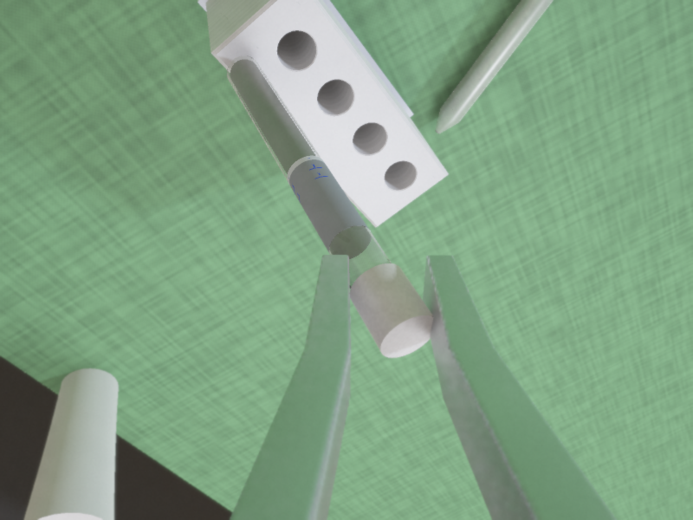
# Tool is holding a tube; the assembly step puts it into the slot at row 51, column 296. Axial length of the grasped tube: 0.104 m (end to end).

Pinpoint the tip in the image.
(242, 70)
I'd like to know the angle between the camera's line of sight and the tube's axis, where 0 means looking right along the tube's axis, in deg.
32°
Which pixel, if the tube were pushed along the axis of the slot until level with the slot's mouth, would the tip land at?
(241, 65)
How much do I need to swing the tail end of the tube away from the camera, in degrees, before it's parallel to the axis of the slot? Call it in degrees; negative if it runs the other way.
-11
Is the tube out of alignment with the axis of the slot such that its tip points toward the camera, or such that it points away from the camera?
Toward
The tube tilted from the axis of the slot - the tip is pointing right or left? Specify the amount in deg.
Left, 10°
